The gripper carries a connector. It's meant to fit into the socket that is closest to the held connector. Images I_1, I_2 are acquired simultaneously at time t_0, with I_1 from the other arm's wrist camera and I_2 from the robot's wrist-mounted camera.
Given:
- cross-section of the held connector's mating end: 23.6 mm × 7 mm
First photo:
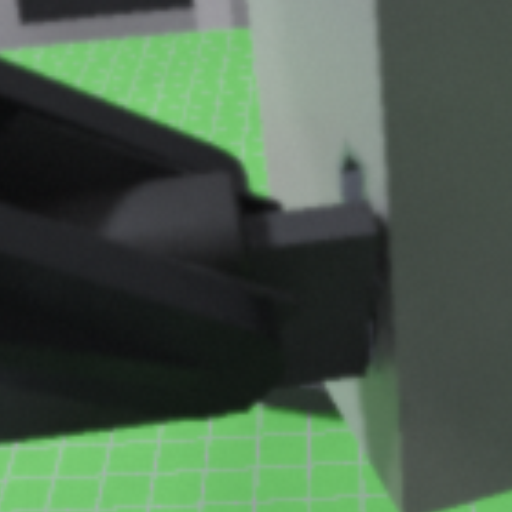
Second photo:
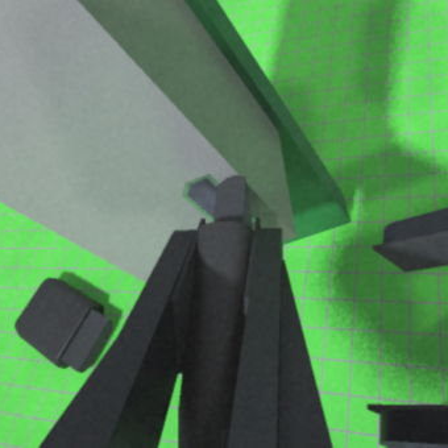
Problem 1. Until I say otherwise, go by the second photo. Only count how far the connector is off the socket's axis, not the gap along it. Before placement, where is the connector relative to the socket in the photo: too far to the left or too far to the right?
It's too far to the right.

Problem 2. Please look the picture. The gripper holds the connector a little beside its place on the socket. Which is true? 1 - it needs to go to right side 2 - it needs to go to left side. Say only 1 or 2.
2

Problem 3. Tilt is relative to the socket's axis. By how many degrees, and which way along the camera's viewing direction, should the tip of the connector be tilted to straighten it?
1.9° away from the camera

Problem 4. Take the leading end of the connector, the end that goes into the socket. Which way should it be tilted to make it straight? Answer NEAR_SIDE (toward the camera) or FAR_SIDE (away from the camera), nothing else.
FAR_SIDE

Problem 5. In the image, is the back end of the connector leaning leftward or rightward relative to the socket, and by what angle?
Leftward, 8.0°

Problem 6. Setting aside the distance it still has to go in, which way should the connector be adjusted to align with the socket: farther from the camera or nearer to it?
Farther

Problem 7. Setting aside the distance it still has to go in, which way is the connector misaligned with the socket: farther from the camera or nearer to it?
Nearer

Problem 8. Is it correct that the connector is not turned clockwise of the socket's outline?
No

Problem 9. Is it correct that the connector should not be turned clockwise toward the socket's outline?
Yes
